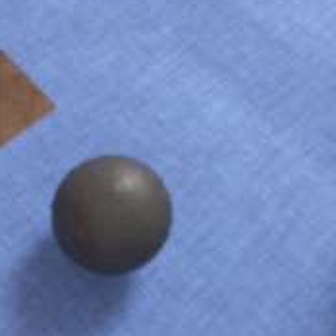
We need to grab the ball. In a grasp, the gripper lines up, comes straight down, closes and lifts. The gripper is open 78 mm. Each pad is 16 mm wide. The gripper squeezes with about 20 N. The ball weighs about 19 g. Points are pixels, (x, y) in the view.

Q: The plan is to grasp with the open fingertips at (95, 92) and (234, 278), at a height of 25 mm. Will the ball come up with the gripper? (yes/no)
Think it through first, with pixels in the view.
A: Way in: clear.
The fingers overlap it by 10 mm from their tips.
They meet a corner or a slope.
That's too steep for friction to hold.
Answer: no
